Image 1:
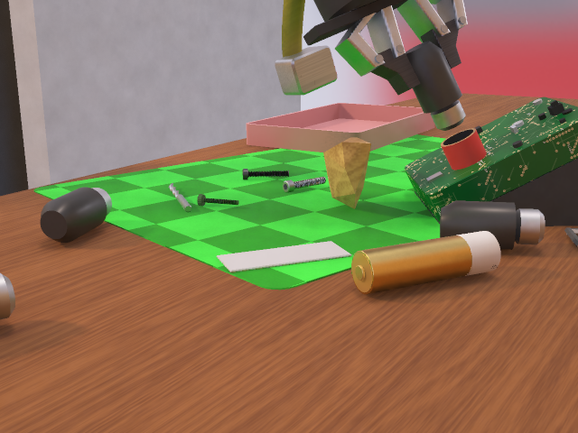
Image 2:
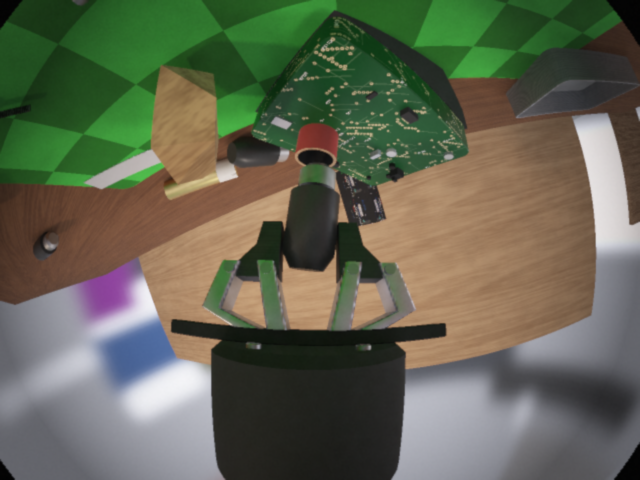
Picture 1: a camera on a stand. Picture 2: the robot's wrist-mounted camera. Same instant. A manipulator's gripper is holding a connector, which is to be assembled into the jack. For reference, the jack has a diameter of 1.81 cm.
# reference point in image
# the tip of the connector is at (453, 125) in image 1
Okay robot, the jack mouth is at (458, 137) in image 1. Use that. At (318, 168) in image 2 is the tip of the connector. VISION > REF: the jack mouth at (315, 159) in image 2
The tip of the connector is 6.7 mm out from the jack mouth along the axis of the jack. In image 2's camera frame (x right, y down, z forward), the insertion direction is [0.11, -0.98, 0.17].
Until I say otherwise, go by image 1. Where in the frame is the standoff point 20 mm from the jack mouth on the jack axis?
(443, 105)
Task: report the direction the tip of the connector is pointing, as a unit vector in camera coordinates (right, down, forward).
[0.46, 0.85, 0.24]
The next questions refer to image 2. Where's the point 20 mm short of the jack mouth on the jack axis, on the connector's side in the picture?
(310, 195)
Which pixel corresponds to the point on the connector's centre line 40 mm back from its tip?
(308, 250)
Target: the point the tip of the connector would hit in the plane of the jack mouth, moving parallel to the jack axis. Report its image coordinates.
(320, 157)
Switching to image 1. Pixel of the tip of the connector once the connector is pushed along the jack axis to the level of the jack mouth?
(457, 135)
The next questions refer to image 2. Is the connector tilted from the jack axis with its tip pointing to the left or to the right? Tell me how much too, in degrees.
0°
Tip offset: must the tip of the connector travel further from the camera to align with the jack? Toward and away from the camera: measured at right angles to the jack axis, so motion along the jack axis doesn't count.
Yes
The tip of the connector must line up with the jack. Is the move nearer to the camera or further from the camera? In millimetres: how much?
Further, 2 mm
